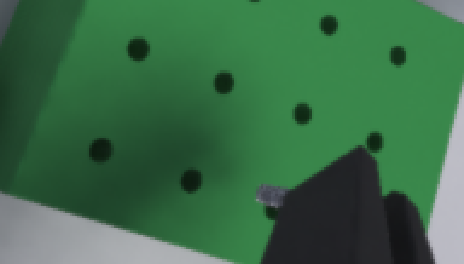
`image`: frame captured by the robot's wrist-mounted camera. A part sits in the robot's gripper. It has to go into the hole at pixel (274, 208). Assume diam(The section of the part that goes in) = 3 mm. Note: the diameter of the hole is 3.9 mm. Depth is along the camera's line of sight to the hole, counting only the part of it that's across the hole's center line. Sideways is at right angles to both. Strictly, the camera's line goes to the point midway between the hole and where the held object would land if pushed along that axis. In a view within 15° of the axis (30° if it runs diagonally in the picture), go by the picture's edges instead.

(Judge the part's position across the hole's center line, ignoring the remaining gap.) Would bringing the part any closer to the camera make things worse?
Yes
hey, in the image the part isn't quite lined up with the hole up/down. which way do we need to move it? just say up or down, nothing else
down
